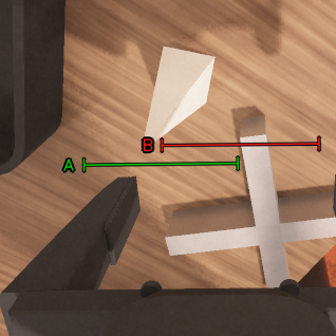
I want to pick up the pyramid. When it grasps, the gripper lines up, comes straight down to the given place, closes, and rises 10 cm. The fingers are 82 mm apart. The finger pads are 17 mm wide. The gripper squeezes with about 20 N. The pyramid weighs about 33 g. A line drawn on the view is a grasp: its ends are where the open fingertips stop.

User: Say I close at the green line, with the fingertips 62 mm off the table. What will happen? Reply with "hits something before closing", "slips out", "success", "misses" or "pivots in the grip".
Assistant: misses
